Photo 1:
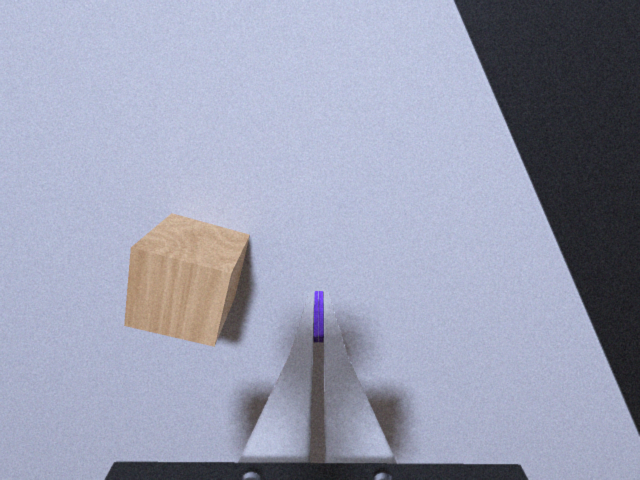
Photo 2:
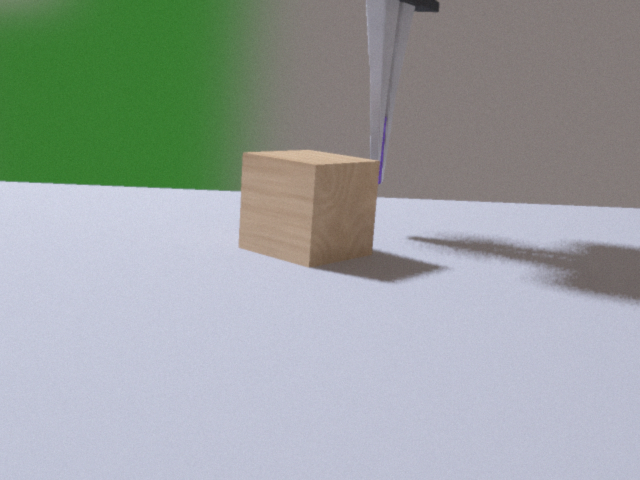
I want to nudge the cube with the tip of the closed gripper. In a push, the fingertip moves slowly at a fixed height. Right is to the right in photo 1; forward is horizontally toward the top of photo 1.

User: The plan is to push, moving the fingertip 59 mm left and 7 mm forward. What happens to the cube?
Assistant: It slides along with almost no turn.
